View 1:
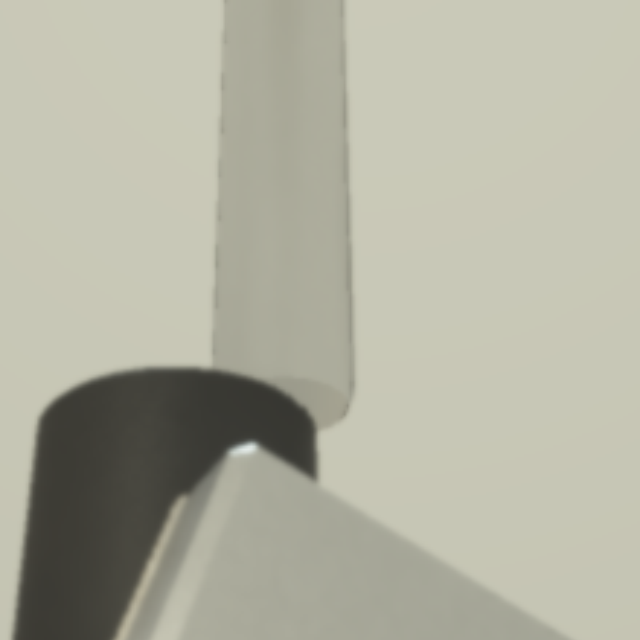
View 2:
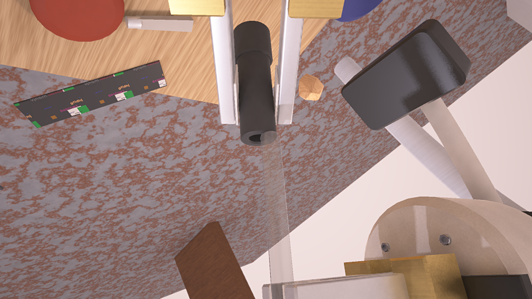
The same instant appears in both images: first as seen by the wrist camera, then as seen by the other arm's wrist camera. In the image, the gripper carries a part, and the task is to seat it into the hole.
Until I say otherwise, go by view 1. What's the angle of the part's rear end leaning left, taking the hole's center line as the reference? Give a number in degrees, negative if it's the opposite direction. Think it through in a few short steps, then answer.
Leading end at [283, 407]
20 mm back along its center line: [283, 123]
If it were straight, that would be at [286, 123]
The difference has a component of 2.5 px left
At about 15.09 px/mm, that's 2.5 / 15.09 = 0.2 mm
Its rear end leans asin(0.2 / 20) = 1° that way, so its leading end points right
So: 1
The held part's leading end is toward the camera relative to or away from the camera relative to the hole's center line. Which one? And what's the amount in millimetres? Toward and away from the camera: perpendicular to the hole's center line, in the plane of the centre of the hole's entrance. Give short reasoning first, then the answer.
View 1: leading end at [283, 407], hole at [178, 429]
View 2: leading end at [270, 134], hole at [258, 139]
Let g be the gap along the axis, d the offset away from view 1's camera, and s the offset to the right in view 1
s ≈ 6.1 mm
In view 1 it looks 1.3 mm out along the axis: 0.9 g - 0.43 d + 0.01 s = 1.3
In view 2 it looks 5.0 mm across the axis (right is positive): -0.9 d + 0.44 s = 5.0
Solving: g = 0.1 mm, d = -2.6 mm
So: Toward, 2.6 mm
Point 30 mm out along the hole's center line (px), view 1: [200, 28]
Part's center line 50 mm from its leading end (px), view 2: [280, 256]
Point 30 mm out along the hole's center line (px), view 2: [263, 205]
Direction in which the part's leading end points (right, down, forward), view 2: [-0.07, -0.93, 0.36]
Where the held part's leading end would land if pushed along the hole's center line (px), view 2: [270, 134]
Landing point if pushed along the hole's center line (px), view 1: [283, 410]
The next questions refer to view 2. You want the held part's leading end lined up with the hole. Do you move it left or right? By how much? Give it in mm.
Left, 5.1 mm
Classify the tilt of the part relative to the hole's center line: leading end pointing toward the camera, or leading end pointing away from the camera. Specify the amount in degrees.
0°
